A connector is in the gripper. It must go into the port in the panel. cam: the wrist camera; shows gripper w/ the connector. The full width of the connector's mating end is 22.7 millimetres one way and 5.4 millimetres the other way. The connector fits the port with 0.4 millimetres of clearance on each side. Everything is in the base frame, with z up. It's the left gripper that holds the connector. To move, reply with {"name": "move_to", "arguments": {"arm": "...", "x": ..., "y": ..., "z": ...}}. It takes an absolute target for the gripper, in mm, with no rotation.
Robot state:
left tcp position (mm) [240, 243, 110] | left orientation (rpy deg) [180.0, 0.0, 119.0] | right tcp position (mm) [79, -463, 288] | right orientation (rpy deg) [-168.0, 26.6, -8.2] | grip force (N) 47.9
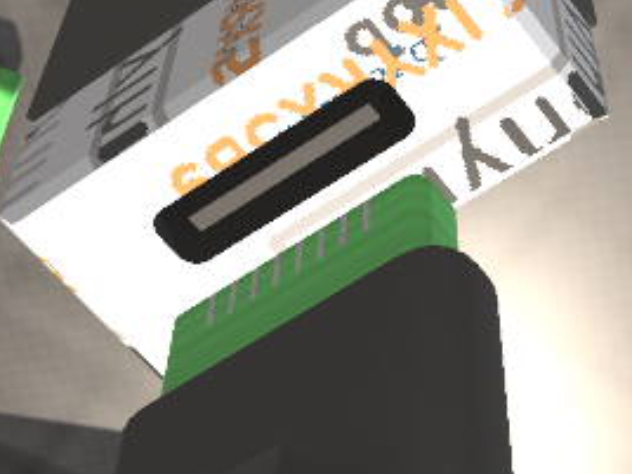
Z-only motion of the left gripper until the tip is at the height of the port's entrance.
{"name": "move_to", "arguments": {"arm": "left", "x": 240, "y": 243, "z": 95}}
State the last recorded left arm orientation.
[180.0, 0.0, 119.0]
